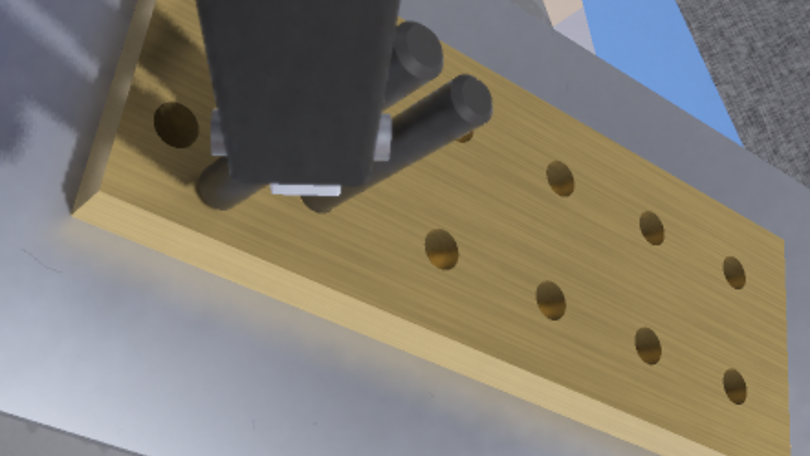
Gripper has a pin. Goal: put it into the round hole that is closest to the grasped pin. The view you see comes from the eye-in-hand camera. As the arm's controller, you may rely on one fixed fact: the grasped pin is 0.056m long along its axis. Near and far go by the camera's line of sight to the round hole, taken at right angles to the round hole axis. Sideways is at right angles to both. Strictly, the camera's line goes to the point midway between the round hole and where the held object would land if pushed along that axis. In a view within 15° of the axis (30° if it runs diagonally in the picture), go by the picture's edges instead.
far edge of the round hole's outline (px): x=192, y=112
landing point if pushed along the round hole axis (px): x=216, y=190
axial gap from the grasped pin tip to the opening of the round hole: 0.2 mm
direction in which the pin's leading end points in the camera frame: [-0.54, 0.28, 0.79]
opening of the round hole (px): x=176, y=125
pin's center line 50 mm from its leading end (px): x=396, y=65
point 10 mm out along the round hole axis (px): x=202, y=102

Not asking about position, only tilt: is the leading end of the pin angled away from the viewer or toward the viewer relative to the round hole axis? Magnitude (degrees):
toward, 1°

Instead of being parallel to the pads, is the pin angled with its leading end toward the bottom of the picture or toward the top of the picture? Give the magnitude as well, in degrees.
0°
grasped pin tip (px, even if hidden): x=216, y=189
